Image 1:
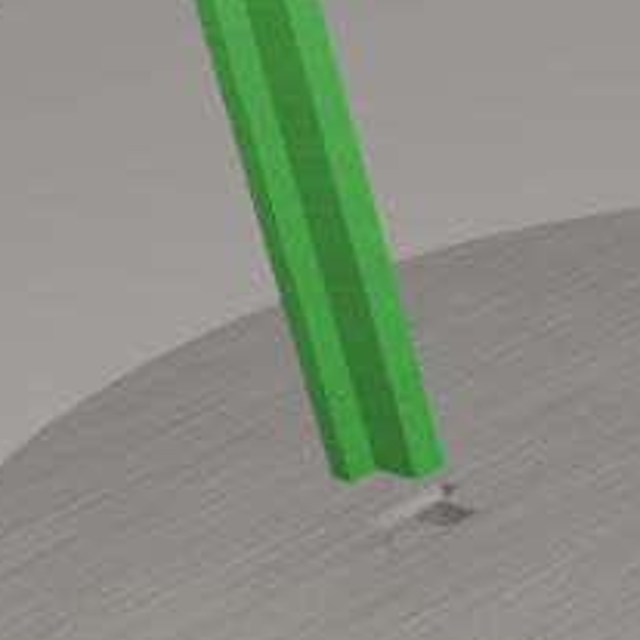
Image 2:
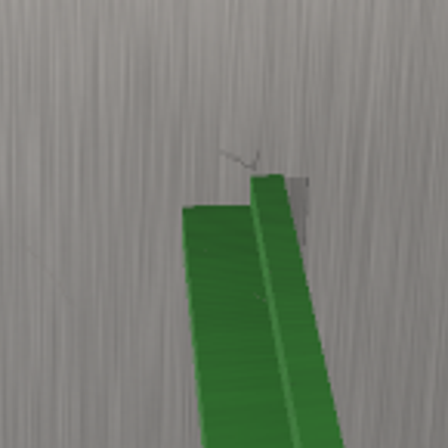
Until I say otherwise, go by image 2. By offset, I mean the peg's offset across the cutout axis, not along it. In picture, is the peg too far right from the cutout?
No
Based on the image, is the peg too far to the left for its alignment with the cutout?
Yes
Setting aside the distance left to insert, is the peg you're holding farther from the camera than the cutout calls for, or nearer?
Nearer
